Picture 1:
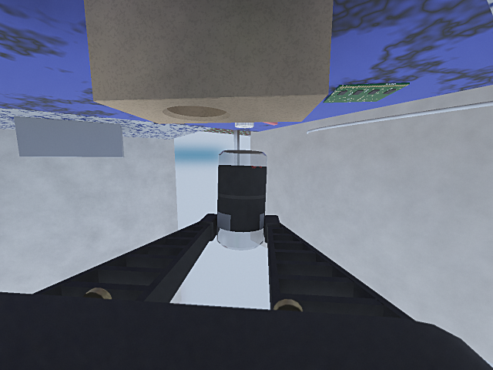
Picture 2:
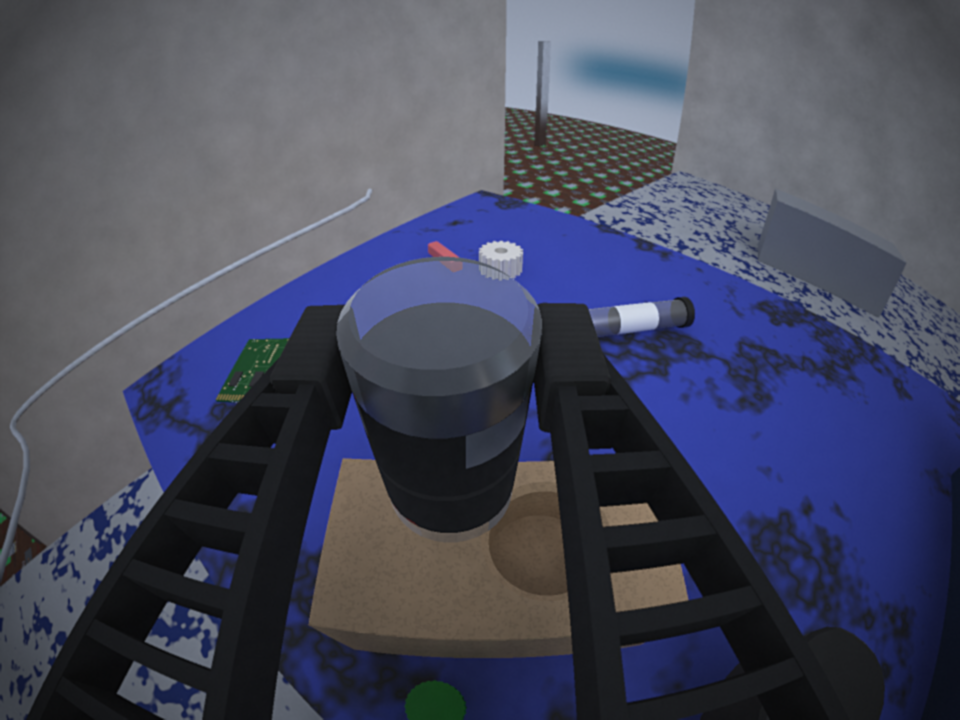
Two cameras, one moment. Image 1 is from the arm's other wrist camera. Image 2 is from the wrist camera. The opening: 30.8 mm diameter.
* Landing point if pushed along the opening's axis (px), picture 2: [455, 524]

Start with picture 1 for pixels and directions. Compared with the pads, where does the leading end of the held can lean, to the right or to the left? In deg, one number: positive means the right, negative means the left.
1.7
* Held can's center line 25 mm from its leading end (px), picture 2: [445, 425]
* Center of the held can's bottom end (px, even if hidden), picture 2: [450, 488]
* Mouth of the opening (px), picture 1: [197, 114]

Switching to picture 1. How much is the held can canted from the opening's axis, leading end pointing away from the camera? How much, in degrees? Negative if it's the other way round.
2.7
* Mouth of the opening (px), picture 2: [547, 537]

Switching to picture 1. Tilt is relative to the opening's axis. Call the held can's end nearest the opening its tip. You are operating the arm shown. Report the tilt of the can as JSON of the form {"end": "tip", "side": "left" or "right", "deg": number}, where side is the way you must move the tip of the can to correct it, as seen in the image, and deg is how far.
{"end": "tip", "side": "left", "deg": 2.3}

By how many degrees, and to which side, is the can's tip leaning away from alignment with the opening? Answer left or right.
2.3 degrees, right
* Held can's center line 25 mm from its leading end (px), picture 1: [241, 196]
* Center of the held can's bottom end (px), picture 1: [243, 152]
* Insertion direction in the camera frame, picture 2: [0.00, 0.74, 0.68]
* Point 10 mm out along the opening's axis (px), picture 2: [553, 522]
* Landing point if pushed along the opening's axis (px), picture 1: [243, 115]

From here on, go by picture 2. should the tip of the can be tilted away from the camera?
no

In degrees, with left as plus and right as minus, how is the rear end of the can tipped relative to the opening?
-2.0°
